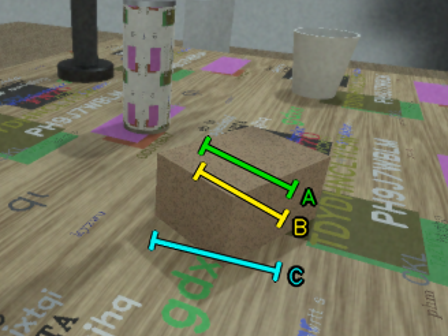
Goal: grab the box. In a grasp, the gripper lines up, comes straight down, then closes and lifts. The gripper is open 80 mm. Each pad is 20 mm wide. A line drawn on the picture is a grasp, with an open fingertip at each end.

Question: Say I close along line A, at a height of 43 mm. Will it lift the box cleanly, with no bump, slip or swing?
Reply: Yes
